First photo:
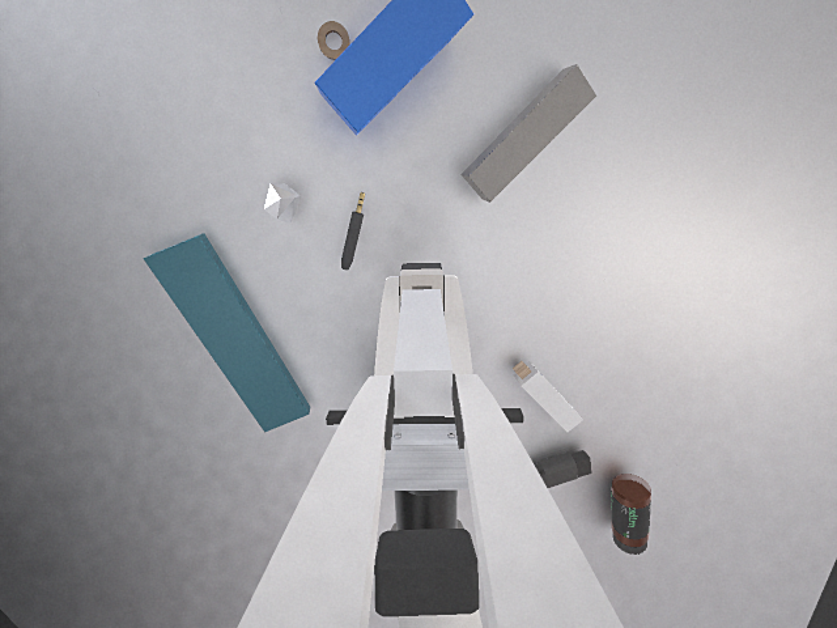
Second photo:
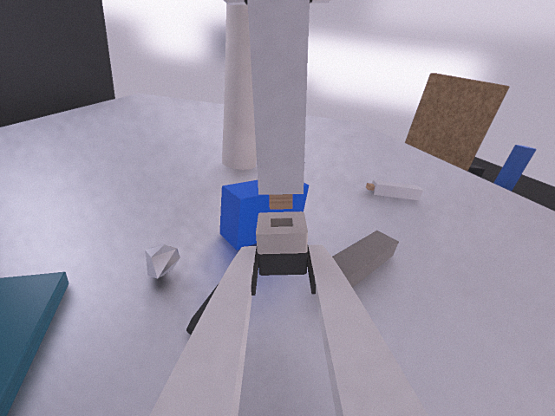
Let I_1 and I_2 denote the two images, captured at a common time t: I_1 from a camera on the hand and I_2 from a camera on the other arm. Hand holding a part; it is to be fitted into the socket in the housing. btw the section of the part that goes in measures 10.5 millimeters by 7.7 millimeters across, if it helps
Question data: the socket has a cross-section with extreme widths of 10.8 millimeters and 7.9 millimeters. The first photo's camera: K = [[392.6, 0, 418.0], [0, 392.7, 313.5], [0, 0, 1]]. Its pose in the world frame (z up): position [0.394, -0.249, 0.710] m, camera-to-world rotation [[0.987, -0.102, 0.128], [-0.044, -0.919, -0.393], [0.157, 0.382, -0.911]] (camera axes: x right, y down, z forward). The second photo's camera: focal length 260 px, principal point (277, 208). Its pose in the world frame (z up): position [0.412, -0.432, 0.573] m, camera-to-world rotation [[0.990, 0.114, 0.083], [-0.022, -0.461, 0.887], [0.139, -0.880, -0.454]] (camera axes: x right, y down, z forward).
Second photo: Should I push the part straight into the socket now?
Yes. It's lined up and straight, so guide it straight in.
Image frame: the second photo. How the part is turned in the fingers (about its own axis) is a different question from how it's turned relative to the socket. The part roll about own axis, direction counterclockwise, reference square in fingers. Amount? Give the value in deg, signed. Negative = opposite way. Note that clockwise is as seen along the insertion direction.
0.0
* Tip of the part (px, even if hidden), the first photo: (421, 299)
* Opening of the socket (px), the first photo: (421, 293)
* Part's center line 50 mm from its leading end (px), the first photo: (422, 343)
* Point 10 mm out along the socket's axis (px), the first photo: (421, 299)
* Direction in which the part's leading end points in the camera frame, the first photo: [0.00, -0.40, 0.92]
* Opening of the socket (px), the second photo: (281, 222)
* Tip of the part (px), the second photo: (281, 205)
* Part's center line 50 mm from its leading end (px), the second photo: (279, 88)
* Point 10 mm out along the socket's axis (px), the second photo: (281, 203)
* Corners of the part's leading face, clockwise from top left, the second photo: (270, 202), (291, 201), (292, 208), (270, 209)
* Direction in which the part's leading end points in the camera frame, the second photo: [0.02, 0.88, 0.47]
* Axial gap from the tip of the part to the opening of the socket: 9.1 mm
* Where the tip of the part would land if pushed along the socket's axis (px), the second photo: (281, 222)
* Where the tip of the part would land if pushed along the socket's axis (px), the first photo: (421, 293)
